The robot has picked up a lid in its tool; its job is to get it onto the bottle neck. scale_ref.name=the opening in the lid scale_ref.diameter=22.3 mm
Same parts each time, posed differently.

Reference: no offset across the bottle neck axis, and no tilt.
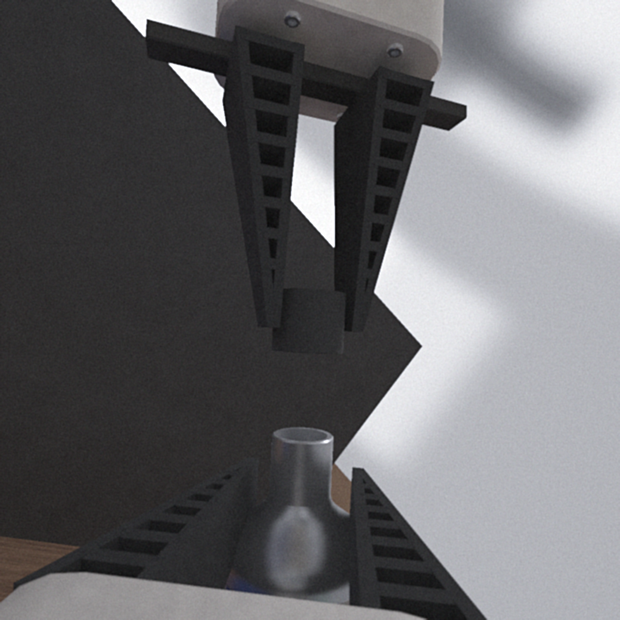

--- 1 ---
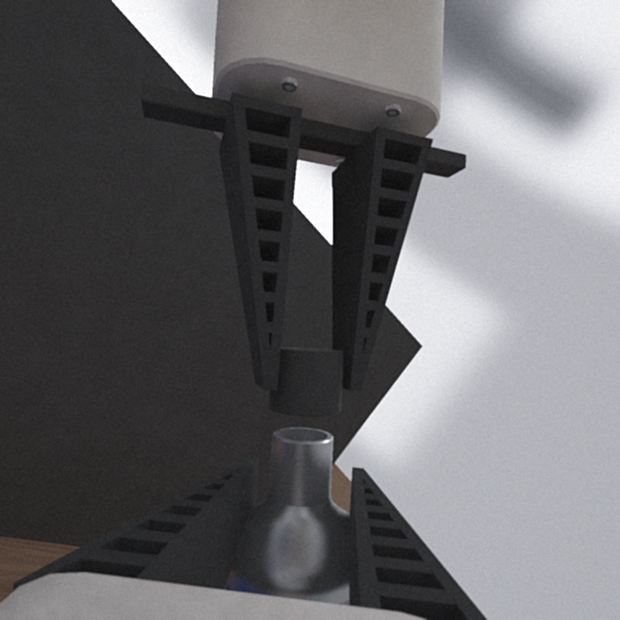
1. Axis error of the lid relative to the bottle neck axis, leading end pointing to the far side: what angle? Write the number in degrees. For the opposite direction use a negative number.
0
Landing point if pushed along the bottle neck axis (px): [303, 434]
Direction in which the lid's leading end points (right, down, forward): [-0.05, 1.00, -0.06]

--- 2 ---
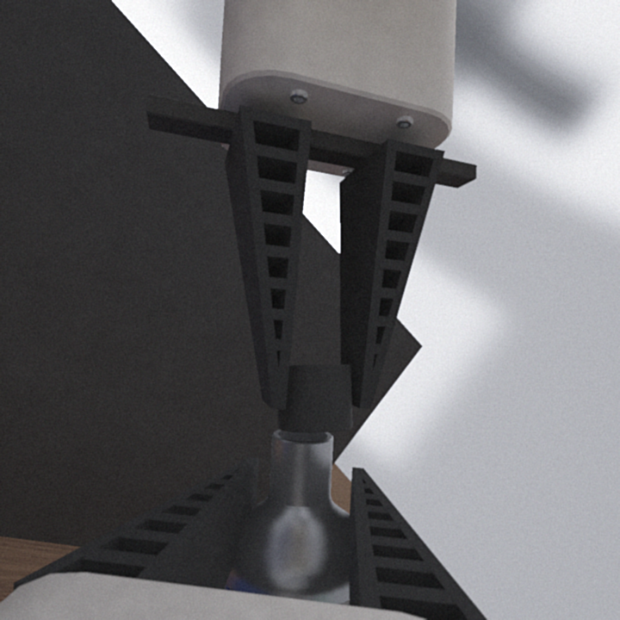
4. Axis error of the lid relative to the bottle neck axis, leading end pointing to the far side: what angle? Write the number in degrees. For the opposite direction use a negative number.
-6
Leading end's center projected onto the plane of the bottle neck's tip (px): [314, 437]
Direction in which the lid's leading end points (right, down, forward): [0.02, 0.99, -0.16]

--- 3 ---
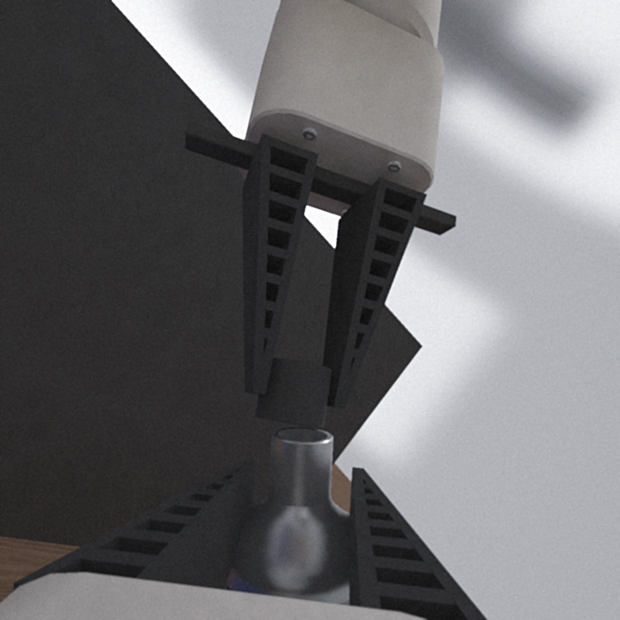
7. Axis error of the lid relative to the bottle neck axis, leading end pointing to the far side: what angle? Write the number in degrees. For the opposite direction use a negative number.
-11
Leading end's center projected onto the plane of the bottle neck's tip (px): [288, 430]
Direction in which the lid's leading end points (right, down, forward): [-0.16, 0.95, -0.25]

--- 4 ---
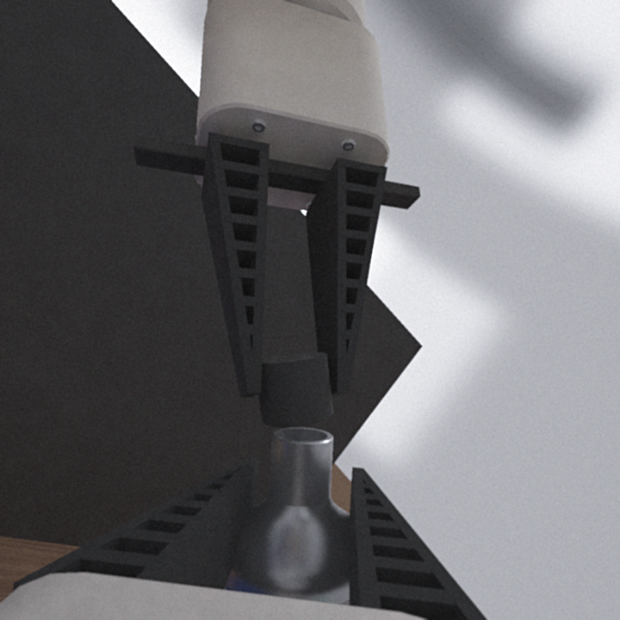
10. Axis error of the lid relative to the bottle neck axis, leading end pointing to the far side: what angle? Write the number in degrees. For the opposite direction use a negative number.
3
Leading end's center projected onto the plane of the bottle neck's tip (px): [296, 433]
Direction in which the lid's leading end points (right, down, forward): [0.11, 0.99, -0.01]
